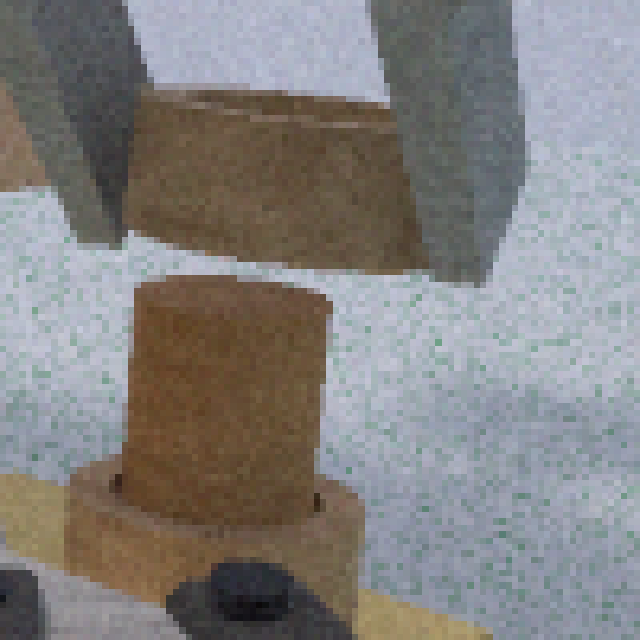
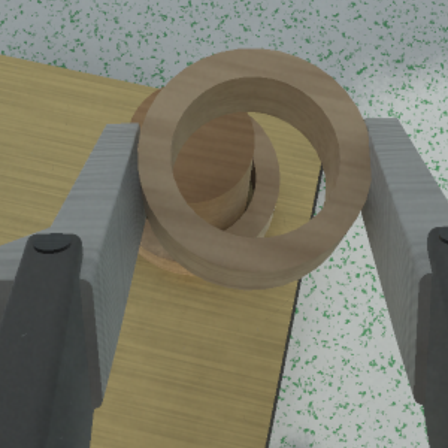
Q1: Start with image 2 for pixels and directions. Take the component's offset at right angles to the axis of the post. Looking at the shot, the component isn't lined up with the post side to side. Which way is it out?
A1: Right

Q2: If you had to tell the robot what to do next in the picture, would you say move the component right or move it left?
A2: I'd say move it left.

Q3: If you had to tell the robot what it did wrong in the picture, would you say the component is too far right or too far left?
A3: I'd say it's too far right.

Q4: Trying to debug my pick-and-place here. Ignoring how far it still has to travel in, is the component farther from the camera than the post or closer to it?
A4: Closer

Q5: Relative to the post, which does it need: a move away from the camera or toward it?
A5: away

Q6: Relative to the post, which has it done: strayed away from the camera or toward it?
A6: toward

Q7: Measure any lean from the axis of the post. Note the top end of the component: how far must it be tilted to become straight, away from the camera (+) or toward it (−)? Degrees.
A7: -2°

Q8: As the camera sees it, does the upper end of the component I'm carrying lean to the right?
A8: Yes

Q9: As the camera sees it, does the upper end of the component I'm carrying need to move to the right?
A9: No

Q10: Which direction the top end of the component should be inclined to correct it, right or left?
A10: It should be inclined to the left.
